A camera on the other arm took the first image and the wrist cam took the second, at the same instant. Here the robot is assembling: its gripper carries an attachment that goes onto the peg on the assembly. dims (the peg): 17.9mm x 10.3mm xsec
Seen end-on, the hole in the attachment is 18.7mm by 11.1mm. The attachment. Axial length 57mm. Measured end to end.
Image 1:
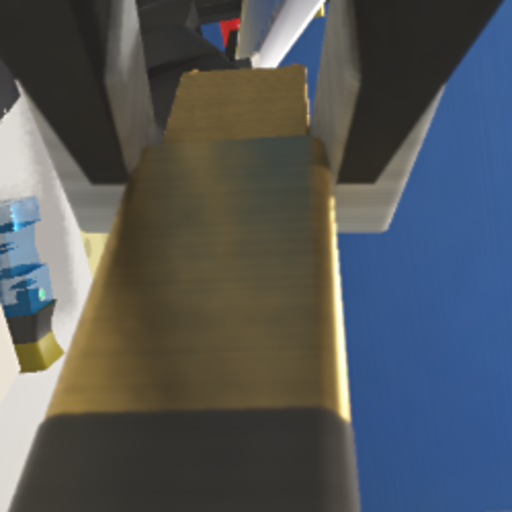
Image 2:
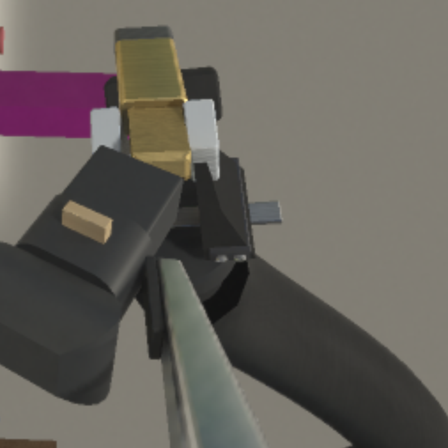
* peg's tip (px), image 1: x=247, y=95
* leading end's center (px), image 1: x=221, y=137
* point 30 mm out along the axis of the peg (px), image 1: x=255, y=28
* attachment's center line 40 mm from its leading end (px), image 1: x=153, y=72
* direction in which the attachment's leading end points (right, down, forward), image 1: [0.41, 0.37, -0.83]
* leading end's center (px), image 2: x=137, y=182
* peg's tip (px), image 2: x=162, y=169
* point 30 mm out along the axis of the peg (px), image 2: x=172, y=237
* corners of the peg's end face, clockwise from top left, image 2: x=133, y=158, x=190, y=155, x=190, y=180, x=134, y=182
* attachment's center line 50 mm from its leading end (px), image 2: x=36, y=326
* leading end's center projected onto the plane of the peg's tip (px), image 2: x=129, y=104
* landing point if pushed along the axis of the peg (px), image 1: x=204, y=237
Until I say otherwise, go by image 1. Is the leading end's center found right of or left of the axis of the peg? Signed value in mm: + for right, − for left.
-3
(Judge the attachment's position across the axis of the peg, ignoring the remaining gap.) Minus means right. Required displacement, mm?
-3 mm
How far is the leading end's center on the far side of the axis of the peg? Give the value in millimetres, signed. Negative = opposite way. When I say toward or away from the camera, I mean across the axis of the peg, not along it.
26
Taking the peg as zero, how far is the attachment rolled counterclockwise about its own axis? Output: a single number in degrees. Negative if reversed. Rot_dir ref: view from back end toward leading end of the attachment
-8
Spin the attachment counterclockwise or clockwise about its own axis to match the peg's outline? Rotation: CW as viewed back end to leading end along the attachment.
counterclockwise
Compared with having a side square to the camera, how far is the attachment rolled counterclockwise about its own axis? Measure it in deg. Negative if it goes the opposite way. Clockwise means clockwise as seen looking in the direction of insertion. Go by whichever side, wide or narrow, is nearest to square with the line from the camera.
26
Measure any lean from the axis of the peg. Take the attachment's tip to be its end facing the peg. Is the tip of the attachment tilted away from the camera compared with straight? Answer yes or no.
no
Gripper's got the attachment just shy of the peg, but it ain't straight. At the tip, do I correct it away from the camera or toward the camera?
Away
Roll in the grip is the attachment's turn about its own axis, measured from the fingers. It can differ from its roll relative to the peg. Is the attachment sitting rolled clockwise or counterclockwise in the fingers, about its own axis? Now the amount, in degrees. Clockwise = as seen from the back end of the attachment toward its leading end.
clockwise, 1°
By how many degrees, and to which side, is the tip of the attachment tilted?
28° to the right
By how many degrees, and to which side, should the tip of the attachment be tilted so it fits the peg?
28° to the left
